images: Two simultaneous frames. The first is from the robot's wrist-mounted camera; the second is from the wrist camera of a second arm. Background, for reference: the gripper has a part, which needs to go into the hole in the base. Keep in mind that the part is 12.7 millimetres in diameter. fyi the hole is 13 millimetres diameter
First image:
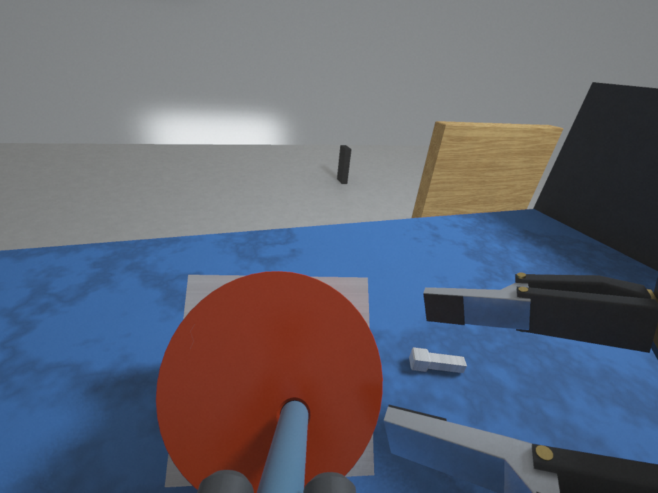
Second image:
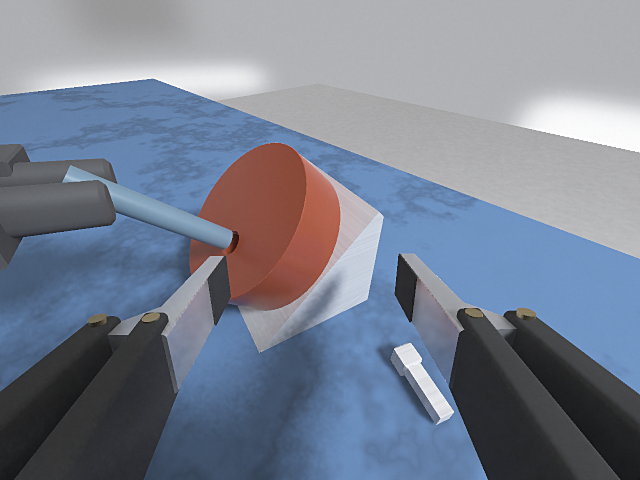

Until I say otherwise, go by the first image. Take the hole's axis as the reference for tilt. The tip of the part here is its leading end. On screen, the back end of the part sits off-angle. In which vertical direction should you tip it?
Up
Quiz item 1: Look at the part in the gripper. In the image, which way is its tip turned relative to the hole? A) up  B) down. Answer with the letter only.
A
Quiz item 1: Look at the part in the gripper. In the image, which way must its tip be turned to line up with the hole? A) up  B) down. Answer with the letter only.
B
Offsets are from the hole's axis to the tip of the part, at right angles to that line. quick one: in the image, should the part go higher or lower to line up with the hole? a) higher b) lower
b
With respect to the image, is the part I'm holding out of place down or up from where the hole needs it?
up
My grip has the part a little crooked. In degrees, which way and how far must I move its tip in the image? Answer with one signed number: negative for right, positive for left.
4°
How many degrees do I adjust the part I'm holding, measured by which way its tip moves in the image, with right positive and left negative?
-4°
